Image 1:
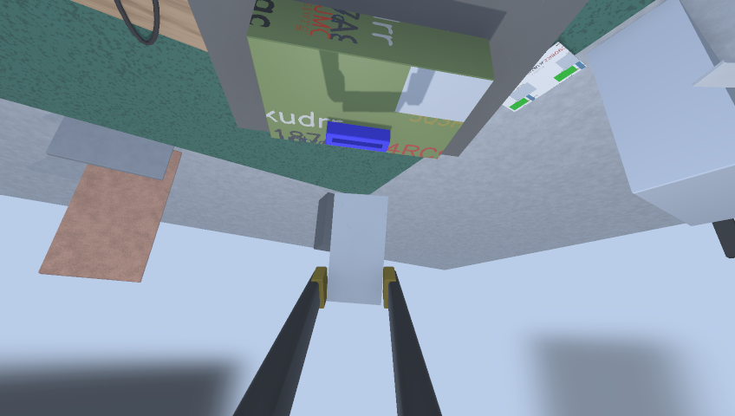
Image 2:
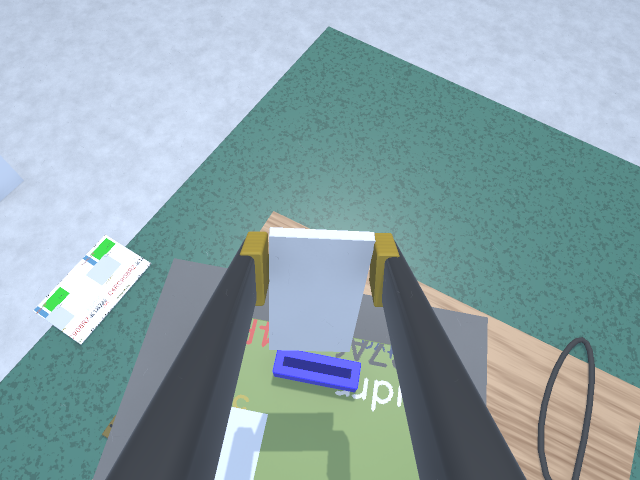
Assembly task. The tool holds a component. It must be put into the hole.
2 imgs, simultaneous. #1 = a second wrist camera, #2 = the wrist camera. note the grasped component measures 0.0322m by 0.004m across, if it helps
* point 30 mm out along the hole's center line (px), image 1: (354, 184)
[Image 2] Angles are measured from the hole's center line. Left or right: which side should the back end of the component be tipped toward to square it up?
Left
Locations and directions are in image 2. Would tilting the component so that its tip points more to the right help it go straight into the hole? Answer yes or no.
yes
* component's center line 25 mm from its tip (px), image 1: (358, 235)
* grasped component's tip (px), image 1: (361, 194)
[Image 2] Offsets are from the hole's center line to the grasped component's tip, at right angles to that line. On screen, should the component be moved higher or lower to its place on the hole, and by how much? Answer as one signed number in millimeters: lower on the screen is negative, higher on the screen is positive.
-1 mm
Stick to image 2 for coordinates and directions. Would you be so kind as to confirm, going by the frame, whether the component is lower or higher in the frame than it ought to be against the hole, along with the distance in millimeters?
Higher, 1 mm
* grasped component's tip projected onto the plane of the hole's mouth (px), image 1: (364, 144)
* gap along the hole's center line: 36 mm
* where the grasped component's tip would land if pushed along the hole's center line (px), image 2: (307, 365)
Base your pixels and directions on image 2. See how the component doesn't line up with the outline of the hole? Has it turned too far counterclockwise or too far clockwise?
counterclockwise
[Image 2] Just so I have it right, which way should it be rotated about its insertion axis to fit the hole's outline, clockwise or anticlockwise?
Clockwise
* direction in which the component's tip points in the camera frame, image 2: [-0.08, 0.70, 0.71]
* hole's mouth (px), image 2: (317, 367)
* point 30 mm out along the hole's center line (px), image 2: (319, 352)
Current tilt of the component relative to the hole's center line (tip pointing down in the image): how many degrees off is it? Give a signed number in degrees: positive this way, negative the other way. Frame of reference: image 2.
18
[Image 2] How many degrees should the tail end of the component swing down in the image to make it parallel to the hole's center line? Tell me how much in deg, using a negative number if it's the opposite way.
18
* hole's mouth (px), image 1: (357, 143)
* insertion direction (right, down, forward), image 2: [-0.04, 0.45, 0.89]
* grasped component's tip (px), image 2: (309, 346)
